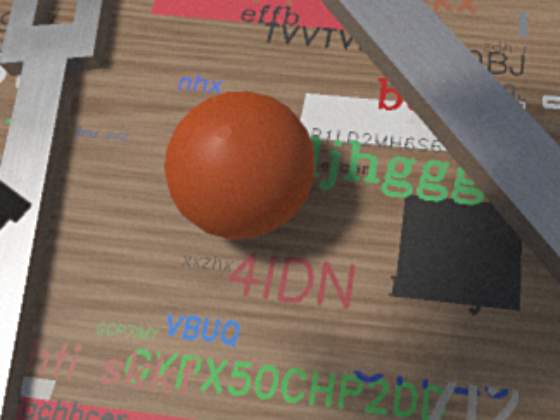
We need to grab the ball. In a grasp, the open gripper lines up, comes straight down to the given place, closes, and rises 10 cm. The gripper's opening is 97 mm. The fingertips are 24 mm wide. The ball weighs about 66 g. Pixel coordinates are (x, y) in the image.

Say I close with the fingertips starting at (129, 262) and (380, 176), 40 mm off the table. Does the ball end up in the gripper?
No
